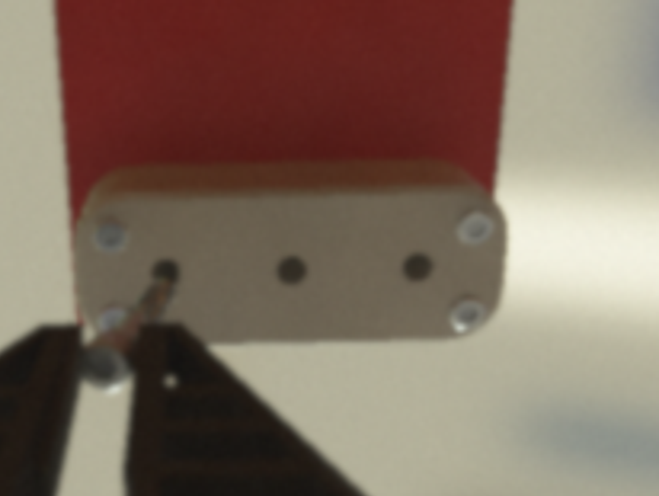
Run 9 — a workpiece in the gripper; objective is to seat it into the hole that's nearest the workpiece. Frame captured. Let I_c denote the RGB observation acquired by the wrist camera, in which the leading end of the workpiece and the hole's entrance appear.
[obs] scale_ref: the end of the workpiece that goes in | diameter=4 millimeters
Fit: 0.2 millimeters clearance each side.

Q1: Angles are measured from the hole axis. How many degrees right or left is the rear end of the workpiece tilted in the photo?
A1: 14° left.

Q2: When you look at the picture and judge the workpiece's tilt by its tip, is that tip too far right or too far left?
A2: The tip is too far right.

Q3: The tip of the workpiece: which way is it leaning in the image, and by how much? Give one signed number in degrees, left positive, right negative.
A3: -14°
